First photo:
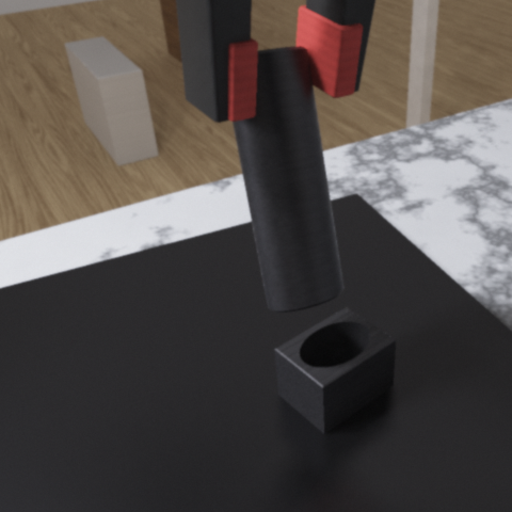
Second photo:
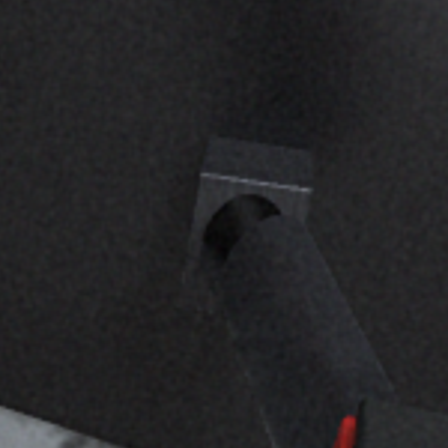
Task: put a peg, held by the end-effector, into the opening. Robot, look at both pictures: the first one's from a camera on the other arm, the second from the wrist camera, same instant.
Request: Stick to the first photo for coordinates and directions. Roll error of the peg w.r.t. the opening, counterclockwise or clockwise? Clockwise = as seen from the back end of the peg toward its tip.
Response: clockwise
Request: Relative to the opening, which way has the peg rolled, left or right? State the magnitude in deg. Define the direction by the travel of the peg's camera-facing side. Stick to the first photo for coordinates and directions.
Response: 3° left
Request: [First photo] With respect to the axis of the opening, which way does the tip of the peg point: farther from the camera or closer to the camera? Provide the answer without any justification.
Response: closer
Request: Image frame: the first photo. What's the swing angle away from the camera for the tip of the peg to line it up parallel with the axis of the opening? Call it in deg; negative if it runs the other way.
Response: 20
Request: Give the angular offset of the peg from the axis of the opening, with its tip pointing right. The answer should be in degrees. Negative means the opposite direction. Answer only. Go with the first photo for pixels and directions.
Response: 7
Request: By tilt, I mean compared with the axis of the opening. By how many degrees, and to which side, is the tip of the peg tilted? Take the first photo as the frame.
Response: 7° to the right
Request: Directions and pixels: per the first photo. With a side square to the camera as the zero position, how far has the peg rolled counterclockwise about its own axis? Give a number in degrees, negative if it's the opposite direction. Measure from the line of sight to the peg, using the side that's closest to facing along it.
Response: 32
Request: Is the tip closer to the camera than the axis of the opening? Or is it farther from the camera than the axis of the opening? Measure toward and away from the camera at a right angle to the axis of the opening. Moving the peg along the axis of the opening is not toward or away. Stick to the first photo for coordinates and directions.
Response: closer
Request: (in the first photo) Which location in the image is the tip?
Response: (307, 299)
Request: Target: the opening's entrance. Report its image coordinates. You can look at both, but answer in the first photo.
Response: (335, 343)
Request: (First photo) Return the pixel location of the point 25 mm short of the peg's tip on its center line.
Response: (292, 212)
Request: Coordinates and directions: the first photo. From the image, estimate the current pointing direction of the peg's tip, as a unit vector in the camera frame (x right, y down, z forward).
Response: [0.16, 0.94, 0.30]
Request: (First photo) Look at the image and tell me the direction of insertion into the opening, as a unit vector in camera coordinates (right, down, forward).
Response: [0.03, 0.79, 0.61]
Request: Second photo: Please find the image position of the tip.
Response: (264, 267)
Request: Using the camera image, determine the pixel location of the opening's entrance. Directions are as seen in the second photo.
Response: (244, 249)
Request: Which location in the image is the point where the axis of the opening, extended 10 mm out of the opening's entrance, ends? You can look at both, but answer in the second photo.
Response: (240, 275)
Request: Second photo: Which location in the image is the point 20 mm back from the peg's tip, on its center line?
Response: (300, 346)
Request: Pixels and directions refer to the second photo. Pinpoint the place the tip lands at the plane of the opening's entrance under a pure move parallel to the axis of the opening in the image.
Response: (268, 219)
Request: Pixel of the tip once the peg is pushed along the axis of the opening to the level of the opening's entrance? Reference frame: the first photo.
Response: (309, 348)
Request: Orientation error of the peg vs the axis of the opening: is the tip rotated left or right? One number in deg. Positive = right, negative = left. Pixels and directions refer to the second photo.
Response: -19
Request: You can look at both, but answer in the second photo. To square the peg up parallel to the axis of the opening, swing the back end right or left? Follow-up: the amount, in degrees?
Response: 19° left
